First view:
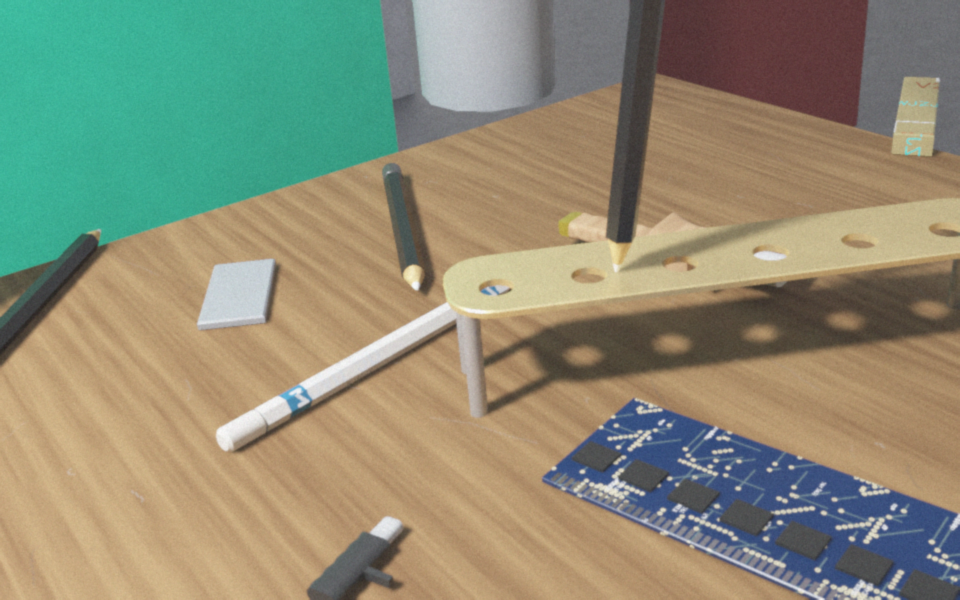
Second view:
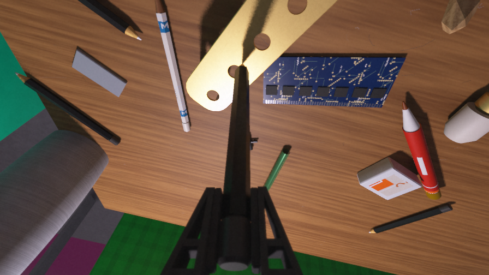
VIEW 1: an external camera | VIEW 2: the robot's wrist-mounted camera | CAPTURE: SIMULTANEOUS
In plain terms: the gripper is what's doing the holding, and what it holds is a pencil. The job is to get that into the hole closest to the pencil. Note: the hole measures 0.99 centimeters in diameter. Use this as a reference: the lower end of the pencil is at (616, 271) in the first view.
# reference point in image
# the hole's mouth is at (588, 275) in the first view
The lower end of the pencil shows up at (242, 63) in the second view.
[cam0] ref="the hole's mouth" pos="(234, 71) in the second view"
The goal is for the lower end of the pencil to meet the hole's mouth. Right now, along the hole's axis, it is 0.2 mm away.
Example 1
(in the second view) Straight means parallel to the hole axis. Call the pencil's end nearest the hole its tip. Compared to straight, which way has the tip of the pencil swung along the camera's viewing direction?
Away from the camera

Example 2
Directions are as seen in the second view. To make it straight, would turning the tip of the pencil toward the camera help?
Yes
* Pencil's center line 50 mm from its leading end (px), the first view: (636, 99)
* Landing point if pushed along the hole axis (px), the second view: (242, 63)
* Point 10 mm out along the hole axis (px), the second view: (232, 79)
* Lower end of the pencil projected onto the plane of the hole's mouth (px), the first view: (616, 271)
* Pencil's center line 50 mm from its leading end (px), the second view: (240, 110)

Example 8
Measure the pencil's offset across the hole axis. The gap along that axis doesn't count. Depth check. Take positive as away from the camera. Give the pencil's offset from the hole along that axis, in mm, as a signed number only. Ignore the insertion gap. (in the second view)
-7

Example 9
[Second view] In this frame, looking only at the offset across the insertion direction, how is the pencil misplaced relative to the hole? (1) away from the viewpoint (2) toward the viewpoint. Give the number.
2
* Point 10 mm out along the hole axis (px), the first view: (587, 242)
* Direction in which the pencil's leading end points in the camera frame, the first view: [-0.03, 0.85, 0.53]

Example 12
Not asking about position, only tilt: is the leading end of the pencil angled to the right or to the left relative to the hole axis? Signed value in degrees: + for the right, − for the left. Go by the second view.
-6

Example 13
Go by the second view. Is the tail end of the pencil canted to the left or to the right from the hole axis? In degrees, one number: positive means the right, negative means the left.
6
